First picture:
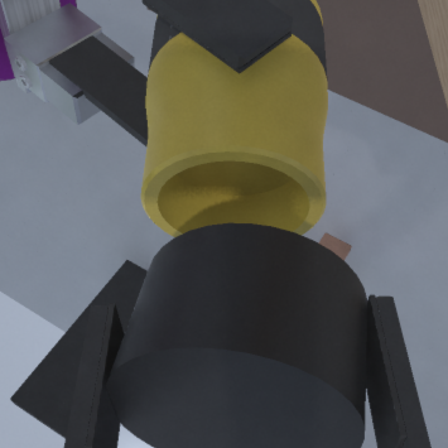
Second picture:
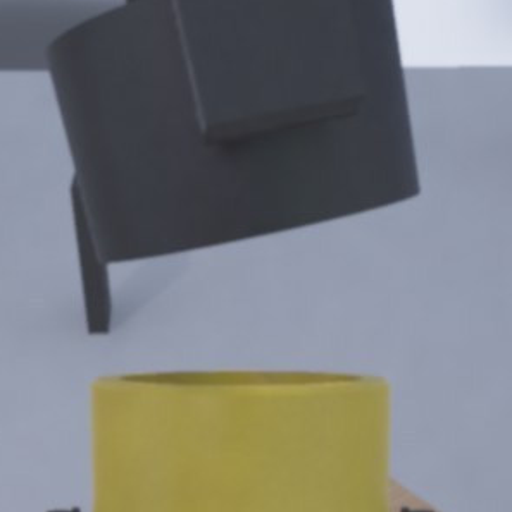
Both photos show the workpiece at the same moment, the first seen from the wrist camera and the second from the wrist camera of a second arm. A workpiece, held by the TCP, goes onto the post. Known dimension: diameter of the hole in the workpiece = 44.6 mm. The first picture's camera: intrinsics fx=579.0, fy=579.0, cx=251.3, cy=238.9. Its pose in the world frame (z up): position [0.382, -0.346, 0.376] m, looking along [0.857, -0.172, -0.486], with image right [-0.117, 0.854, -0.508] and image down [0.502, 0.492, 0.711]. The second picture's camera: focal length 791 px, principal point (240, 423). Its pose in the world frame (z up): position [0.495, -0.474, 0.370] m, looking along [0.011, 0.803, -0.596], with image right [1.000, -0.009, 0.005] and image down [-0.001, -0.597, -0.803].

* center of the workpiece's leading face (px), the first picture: (255, 301)
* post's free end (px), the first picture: (233, 208)
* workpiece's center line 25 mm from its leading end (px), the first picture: (235, 404)
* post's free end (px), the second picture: (240, 377)
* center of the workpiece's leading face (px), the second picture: (257, 227)
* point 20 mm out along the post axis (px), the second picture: (240, 239)
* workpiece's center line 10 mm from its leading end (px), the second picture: (243, 159)
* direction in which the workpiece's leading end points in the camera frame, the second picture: [0.21, 0.94, 0.28]
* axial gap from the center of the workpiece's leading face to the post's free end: 22.4 mm
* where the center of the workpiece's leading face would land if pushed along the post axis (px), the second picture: (257, 375)
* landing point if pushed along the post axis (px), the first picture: (256, 215)

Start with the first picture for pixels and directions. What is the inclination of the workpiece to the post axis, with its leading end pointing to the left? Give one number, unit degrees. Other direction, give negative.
-8.4

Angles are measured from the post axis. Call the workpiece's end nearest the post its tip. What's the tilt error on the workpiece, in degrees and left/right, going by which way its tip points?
8.4° right

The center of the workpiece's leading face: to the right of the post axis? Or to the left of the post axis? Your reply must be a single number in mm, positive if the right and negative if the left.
+5.4

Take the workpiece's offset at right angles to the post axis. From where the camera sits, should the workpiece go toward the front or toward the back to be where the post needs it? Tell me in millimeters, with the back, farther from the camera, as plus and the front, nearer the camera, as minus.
-3.1 mm

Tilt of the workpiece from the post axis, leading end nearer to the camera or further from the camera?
further

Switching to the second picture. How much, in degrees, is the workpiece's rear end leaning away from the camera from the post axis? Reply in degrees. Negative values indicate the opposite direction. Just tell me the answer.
-10.0

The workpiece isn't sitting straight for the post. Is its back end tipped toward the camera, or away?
Toward
